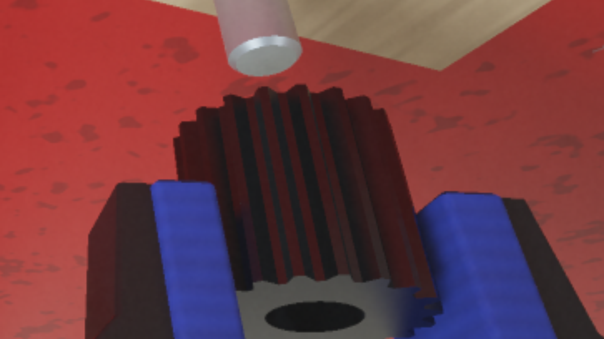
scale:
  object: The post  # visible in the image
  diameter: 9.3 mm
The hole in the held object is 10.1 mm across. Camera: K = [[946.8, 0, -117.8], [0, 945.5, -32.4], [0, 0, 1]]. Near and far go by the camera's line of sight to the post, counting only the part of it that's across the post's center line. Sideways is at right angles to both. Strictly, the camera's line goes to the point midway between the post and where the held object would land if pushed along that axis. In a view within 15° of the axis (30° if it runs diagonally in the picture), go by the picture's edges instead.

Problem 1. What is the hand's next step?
Tilt the held object's back end 2.9° right, pivoting on its leading end. Shift the held object 0.9 mm right and 2.9 mm farther from the camera. Then slide it straight on.
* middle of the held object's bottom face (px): x=278, y=137
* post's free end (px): x=266, y=61
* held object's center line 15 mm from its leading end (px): x=302, y=256
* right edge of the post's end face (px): x=296, y=55
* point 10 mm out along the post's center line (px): x=284, y=128
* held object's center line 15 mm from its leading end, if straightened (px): x=309, y=256
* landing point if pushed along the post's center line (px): x=256, y=51
